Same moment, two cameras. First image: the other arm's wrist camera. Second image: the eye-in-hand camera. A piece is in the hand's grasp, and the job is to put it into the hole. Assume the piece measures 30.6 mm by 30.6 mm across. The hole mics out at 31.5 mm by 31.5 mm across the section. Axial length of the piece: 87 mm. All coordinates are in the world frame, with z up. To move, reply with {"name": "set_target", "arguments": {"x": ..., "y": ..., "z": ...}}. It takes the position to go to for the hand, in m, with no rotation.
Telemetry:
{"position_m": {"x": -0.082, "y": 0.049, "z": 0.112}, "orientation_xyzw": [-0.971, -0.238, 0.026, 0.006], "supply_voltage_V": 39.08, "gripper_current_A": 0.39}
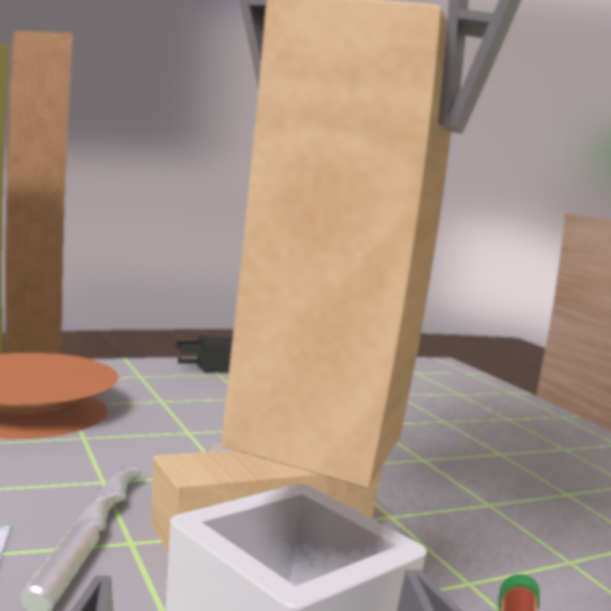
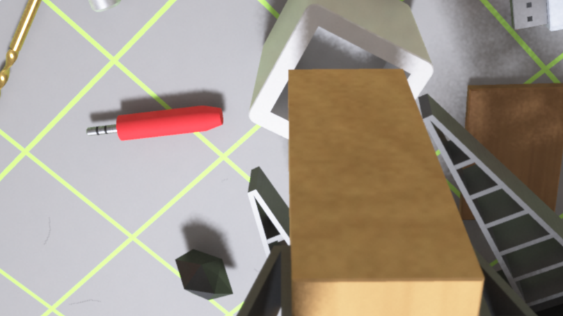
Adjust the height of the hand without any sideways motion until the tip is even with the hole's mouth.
{"name": "set_target", "arguments": {"x": -0.082, "y": 0.049, "z": 0.091}}
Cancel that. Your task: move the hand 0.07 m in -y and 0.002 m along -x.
{"name": "set_target", "arguments": {"x": -0.084, "y": -0.021, "z": 0.112}}
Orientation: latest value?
[-0.971, -0.238, 0.026, 0.006]
